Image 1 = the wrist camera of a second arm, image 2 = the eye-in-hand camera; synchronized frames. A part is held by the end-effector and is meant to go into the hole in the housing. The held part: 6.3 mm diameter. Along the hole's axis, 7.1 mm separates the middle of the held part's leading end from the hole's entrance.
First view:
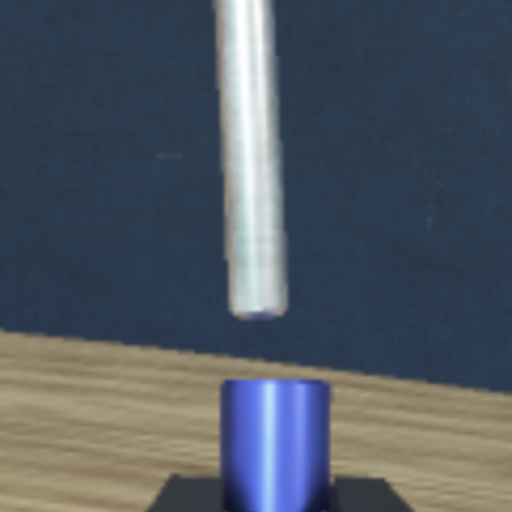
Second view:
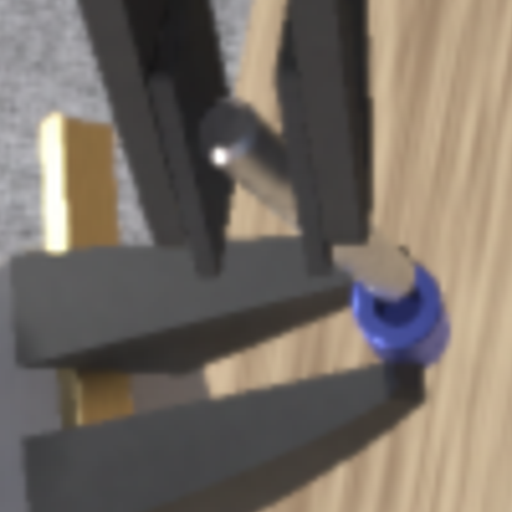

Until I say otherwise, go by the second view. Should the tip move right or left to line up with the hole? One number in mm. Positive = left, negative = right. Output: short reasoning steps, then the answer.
Tip at (392, 277), hole at (397, 302)
Gap along the axis ≈ 7.1 mm
Pushed straight in, it lands at (397, 288)
Its miss has a component of 0.3 px left
Scale that way ≈ 7.56 px/mm
Offset = 0.3 / 7.56 = 0.0 mm
Final answer: 0.0
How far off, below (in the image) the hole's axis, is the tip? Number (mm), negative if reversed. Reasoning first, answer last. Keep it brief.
Tip at (392, 277), hole at (397, 302)
Gap along the axis ≈ 7.1 mm
Pushed straight in, it lands at (397, 288)
Its miss has a component of 13.9 px toward the top of the picture
Scale that way ≈ 7.44 px/mm
Offset = 13.9 / 7.44 = 1.9 mm
Final answer: -1.9
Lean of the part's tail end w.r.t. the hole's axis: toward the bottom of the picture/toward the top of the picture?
up
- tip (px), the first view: (259, 315)
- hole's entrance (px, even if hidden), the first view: (275, 381)
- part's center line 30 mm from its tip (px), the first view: (245, 38)
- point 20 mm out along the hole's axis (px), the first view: (276, 198)
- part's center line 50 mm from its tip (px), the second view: (250, 150)
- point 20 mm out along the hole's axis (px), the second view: (383, 269)
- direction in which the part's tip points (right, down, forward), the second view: [0.19, 0.19, 0.96]
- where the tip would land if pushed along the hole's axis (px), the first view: (258, 381)
